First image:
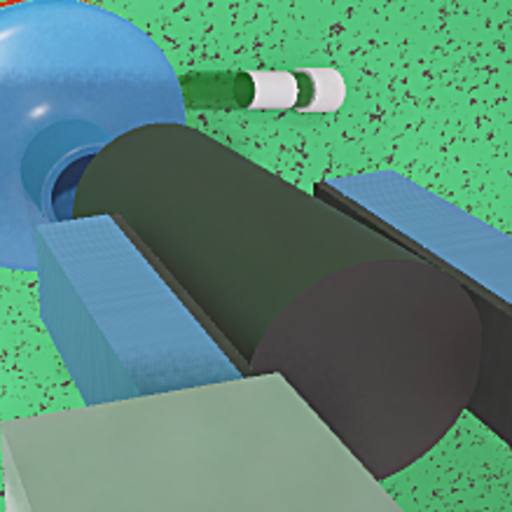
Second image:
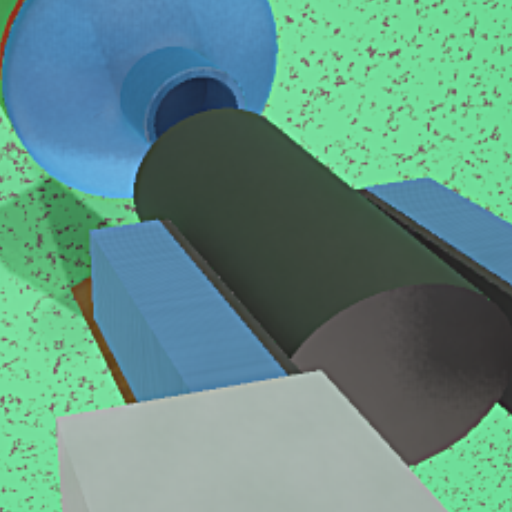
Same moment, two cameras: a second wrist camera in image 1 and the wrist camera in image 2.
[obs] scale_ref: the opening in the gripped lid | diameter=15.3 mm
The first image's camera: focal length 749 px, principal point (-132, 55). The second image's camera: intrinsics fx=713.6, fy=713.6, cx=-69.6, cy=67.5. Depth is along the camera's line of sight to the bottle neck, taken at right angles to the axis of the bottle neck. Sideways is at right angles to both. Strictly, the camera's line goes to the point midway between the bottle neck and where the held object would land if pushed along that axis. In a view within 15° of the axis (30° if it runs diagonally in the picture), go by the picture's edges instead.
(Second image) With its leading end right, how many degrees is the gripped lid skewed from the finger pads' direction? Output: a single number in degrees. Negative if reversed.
2
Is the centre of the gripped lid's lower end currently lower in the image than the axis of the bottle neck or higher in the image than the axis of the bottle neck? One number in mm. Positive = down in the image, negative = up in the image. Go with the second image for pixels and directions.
4.6
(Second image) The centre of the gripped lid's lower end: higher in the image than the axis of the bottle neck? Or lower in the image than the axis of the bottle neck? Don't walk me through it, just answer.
Lower
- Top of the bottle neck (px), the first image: (94, 194)
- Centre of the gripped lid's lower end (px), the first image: (152, 202)
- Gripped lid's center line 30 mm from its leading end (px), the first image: (346, 363)
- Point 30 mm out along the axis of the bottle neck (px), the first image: (223, 338)
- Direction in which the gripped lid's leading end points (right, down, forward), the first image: [-0.13, -0.23, 0.97]
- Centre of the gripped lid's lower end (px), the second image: (211, 181)
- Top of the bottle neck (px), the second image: (196, 117)
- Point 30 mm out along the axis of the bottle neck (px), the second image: (345, 243)
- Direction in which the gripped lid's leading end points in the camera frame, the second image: [-0.09, -0.36, 0.93]
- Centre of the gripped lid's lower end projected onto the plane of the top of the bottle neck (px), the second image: (174, 145)
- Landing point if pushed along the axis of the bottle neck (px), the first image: (115, 166)
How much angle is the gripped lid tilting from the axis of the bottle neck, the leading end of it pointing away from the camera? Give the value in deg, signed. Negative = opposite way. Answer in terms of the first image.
0
